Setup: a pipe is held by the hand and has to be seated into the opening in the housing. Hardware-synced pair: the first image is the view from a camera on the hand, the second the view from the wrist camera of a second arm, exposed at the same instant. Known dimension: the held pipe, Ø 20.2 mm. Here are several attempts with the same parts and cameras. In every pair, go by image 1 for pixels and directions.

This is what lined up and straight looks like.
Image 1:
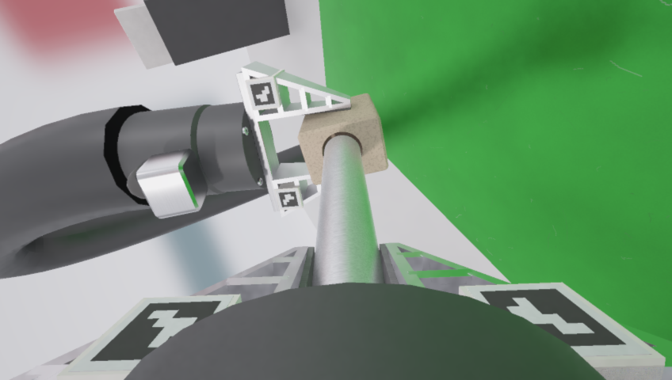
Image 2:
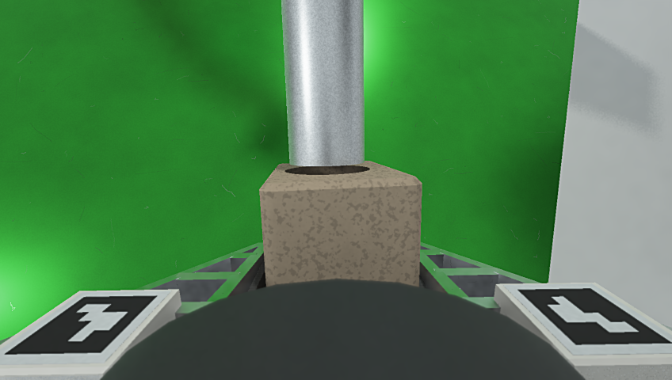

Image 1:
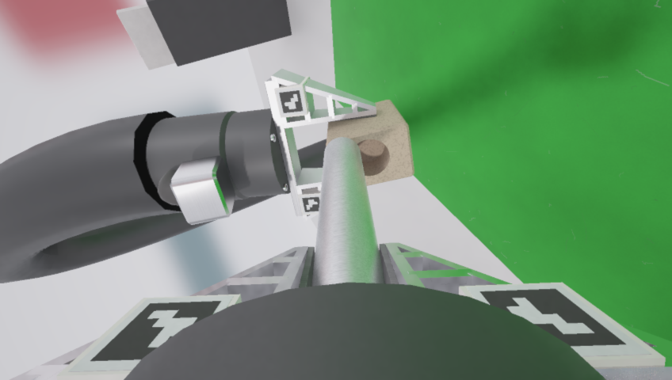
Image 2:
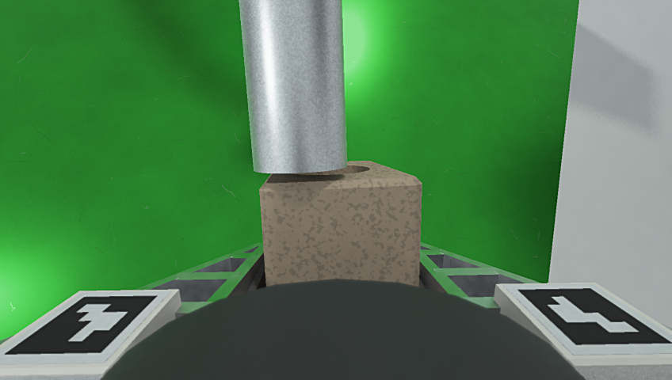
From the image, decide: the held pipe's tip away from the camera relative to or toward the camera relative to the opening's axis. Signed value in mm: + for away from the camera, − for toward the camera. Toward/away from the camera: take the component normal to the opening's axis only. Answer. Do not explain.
-6.0
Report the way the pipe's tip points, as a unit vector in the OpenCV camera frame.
[0.00, -0.48, 0.87]
